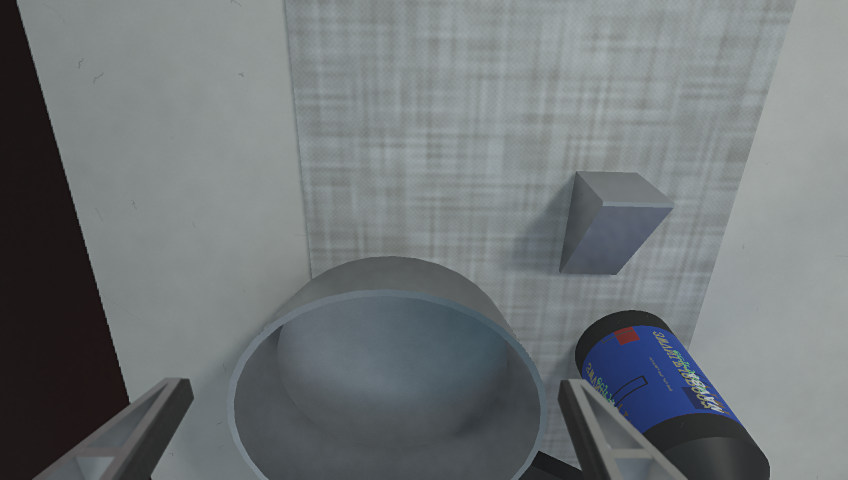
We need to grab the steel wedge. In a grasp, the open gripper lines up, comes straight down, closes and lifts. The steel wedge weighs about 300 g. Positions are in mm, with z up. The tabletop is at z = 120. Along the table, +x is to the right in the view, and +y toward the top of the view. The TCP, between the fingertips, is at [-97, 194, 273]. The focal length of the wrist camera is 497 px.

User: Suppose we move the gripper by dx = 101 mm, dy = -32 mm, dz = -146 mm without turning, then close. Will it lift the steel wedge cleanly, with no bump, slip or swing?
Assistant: Yes

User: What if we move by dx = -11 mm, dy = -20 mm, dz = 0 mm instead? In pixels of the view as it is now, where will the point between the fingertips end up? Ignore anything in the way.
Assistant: [330, 454]

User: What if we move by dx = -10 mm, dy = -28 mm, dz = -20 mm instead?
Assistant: [350, 412]

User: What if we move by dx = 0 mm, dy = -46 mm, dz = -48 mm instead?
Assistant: [393, 391]

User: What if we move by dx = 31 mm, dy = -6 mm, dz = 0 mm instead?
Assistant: [517, 409]

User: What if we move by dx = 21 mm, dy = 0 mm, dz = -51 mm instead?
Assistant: [458, 270]

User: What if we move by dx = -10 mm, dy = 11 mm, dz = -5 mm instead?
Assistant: [327, 332]
